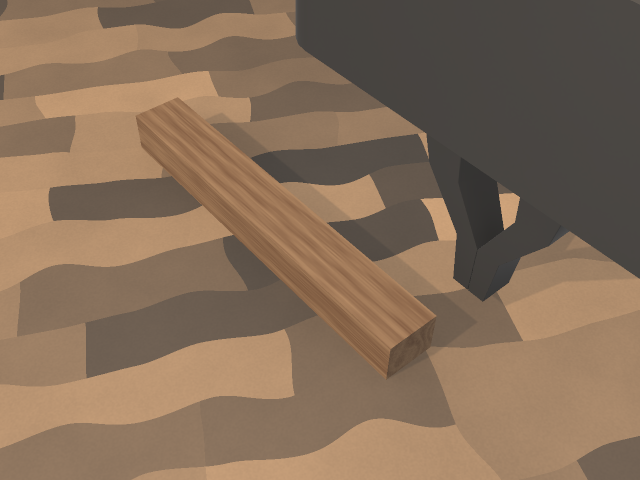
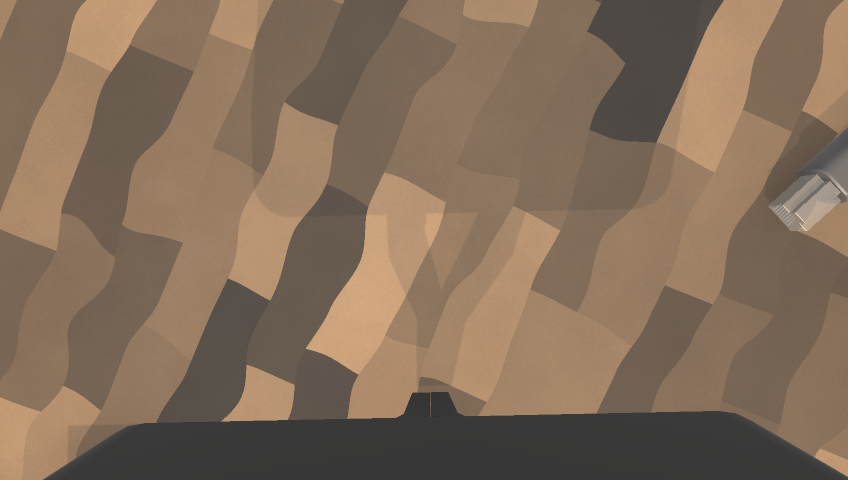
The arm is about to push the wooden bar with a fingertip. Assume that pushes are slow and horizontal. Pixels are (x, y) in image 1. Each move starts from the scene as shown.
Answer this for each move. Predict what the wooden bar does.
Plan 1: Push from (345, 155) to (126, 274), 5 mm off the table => It slides, and turns counterclockwise by about 45° (seen from above).
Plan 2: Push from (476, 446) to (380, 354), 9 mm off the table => It slides along with almost no turn.
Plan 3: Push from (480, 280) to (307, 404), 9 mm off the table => It slides, and turns clockwise by about 30° (seen from above).
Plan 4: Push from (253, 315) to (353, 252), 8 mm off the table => It slides, and turns counterclockwise by about 20° (seen from above).
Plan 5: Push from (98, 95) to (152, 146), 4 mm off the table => It slides along with almost no turn.
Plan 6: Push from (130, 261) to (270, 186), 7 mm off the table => It slides, and turns clockwise by about 20° (seen from above).
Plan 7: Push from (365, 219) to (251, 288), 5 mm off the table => It slides, and turns clockwise by about 30° (seen from above).
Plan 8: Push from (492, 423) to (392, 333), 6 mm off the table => It slides along with almost no turn.
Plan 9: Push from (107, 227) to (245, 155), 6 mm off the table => It slides, and turns clockwise by about 25° (seen from above).
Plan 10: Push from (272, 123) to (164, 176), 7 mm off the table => It slides, and turns counterclockwise by about 20° (seen from above).
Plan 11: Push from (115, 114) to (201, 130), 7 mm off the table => It slides, and turns clockwise by about 10° (seen from above).
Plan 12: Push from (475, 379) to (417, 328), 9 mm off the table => It slides along with almost no turn.
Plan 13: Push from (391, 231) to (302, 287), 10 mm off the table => It slides, and turns clockwise by about 20° (seen from above).
